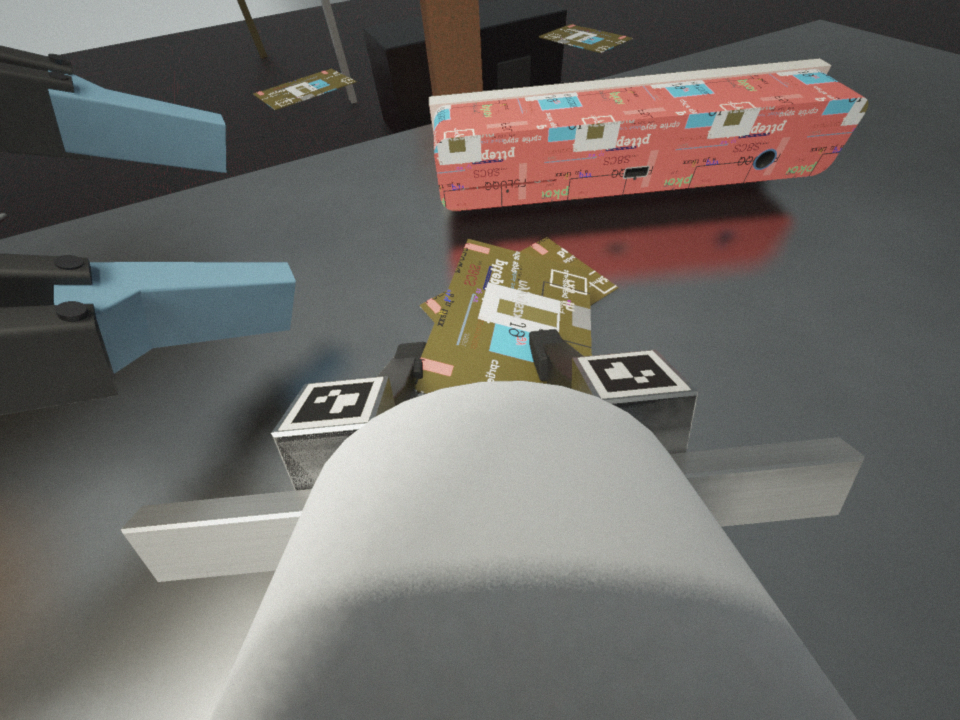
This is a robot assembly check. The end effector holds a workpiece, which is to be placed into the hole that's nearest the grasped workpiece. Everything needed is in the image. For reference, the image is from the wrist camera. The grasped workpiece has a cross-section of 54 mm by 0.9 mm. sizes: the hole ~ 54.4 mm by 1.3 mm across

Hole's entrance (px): (507, 184)
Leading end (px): (528, 255)
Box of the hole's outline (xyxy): [459, 179, 555, 190]
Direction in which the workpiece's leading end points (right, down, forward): [0.17, -0.70, 0.69]
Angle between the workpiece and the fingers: 22 degrees
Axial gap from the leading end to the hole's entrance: 69.1 mm
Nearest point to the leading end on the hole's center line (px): (526, 267)
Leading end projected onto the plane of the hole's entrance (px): (508, 173)
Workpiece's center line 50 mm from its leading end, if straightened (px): (549, 344)
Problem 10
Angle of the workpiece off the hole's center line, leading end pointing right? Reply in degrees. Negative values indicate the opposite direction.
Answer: 12
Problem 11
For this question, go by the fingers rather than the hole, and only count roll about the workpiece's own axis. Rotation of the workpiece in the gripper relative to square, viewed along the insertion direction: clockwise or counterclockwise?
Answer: Clockwise
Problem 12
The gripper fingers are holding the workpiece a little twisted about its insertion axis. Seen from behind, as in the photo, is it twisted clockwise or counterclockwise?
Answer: Clockwise
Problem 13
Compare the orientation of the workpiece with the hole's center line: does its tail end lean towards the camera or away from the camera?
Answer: Towards
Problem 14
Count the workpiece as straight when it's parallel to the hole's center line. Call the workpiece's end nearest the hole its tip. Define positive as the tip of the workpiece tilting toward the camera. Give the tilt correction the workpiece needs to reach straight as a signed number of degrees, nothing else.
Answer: 11
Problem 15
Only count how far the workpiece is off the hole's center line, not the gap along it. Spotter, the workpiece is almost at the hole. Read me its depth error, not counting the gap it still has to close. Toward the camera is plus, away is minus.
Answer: +6.3 mm
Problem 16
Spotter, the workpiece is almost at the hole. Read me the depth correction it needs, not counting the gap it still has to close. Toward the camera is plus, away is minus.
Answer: -6.3 mm
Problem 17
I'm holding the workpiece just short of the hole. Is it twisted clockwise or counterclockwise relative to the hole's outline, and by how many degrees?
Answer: Clockwise, 13 degrees.
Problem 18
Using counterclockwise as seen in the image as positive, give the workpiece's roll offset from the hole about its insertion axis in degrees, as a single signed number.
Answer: -13
